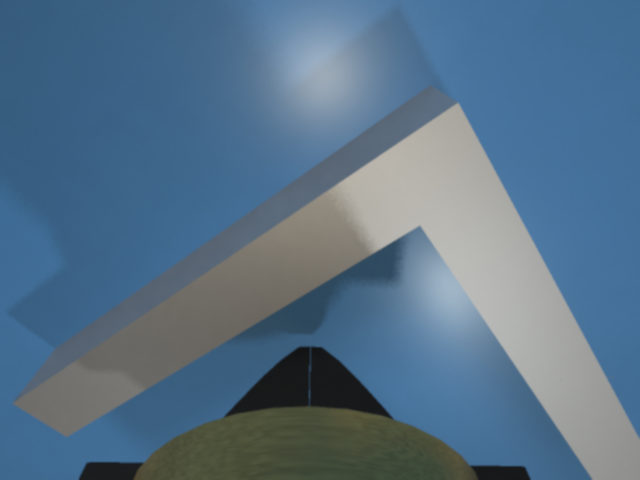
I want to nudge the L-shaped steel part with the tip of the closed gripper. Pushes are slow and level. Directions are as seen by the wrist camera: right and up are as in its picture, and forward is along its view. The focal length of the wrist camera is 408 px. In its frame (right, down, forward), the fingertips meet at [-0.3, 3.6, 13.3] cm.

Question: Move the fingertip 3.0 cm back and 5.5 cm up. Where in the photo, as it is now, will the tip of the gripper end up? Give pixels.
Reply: [307, 167]

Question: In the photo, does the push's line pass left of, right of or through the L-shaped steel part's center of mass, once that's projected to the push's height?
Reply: Left of it

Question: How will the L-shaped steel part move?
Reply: It slides, and turns clockwise by about 20° (seen from above).

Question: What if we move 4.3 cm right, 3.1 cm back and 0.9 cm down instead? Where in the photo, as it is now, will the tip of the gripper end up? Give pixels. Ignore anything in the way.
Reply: [477, 421]
